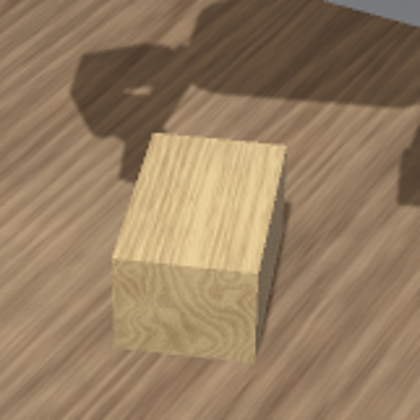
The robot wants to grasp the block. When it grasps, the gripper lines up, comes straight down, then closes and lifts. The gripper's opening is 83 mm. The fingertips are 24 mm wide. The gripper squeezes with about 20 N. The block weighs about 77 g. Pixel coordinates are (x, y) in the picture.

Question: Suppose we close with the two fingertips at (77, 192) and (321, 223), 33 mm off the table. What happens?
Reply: It's held firmly, and lifts cleanly.
